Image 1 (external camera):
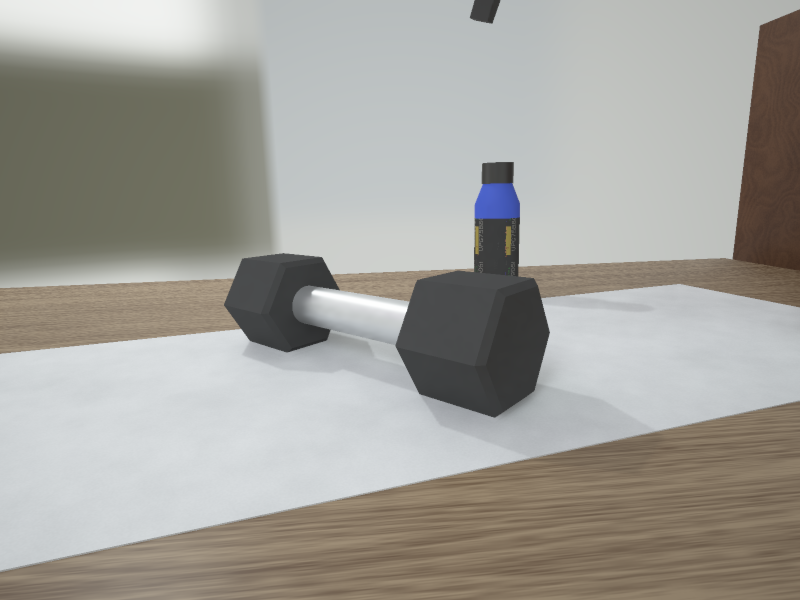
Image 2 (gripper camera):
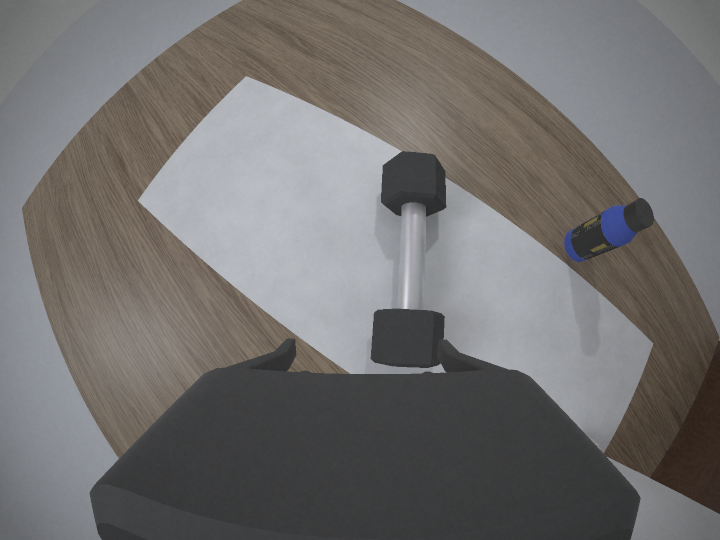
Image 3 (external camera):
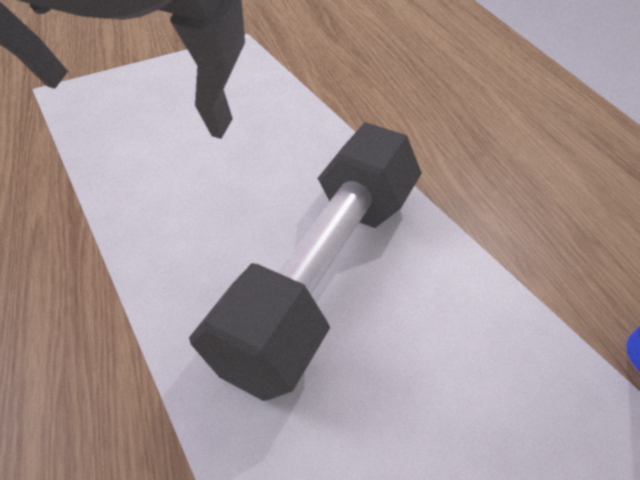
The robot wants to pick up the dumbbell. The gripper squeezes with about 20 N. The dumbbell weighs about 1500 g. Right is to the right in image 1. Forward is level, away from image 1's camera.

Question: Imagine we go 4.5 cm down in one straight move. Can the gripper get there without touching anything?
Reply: Yes.
